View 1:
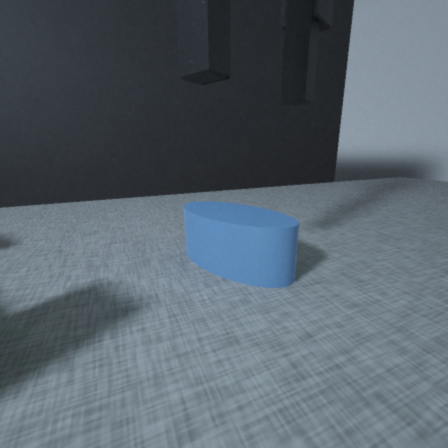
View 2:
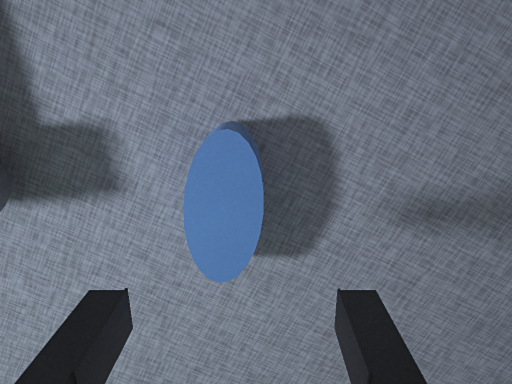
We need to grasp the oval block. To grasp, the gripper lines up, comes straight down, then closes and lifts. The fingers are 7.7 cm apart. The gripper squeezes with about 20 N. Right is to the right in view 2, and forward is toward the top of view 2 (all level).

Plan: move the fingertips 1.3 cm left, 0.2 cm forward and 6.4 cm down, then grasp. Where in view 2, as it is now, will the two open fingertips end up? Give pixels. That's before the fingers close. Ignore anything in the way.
(148, 232) and (288, 232)

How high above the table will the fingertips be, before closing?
3.9 cm

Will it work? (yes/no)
no
